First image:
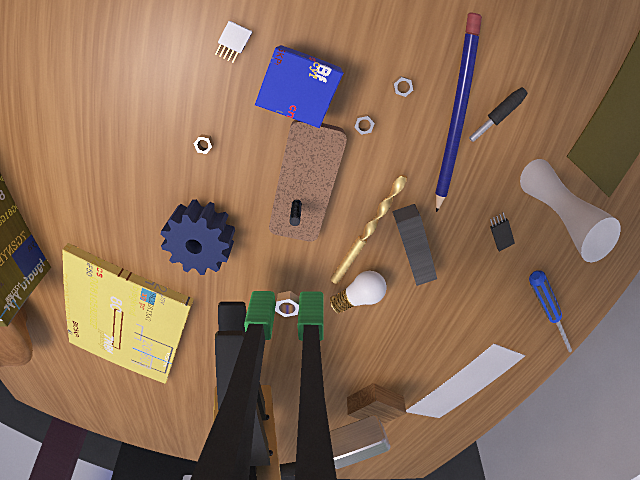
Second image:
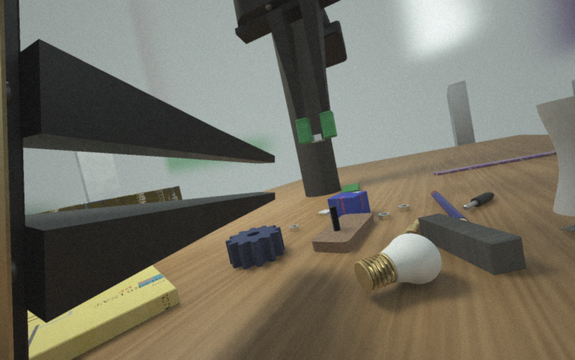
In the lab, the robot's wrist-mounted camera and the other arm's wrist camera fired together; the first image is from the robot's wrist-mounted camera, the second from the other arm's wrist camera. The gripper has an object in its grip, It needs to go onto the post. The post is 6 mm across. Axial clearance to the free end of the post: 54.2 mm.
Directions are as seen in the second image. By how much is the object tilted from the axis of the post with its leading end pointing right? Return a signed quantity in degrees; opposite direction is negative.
0

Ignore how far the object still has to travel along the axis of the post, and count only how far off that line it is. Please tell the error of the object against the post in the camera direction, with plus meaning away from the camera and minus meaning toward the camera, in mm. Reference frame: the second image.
-5 mm

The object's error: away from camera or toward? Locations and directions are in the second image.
Toward the camera.

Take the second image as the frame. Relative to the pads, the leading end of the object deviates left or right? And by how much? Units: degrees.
Can't tell exactly from this view: probably between 27° left and 10° right. I'd look again from closer, or from another side.
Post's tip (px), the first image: (294, 221)
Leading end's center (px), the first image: (288, 299)
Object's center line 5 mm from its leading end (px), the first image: (287, 308)
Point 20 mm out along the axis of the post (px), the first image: (292, 243)
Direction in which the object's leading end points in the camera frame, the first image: [0.00, -0.57, 0.82]
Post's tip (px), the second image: (332, 206)
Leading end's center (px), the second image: (318, 141)
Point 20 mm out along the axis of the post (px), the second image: (327, 182)
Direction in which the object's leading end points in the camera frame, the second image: [0.21, 0.98, 0.06]
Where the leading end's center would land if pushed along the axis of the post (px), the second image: (331, 207)
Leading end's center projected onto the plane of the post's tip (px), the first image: (295, 229)

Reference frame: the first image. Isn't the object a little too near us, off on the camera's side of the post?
No

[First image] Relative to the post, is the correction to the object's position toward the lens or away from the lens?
Toward the lens

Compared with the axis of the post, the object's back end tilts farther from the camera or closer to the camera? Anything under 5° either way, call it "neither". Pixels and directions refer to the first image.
neither
